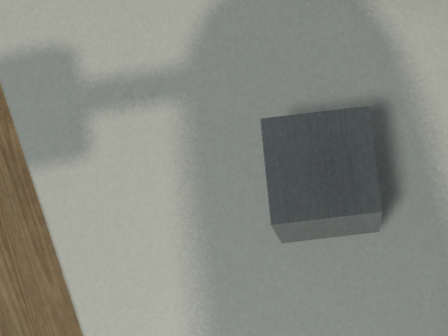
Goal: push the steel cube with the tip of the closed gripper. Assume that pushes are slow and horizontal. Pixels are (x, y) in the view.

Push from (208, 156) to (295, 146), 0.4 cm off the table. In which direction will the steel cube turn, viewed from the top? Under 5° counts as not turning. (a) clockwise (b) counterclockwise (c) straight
a
